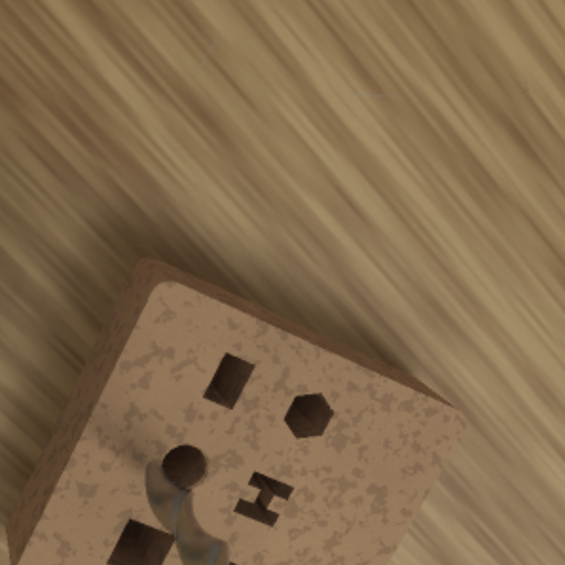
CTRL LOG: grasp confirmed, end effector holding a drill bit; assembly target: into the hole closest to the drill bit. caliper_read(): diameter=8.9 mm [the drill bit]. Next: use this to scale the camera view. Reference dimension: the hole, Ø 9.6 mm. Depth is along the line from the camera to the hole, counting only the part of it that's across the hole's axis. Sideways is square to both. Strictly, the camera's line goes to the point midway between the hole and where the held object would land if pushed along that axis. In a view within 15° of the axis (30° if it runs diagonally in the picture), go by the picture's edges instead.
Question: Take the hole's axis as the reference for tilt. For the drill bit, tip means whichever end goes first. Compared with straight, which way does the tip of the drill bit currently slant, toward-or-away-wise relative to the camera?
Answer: Toward the camera
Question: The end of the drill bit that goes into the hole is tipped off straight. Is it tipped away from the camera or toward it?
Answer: toward
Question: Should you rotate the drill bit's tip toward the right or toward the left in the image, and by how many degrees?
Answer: Toward the right, 2.7°
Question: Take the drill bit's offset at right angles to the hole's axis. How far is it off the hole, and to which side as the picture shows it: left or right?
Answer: 6 mm to the left
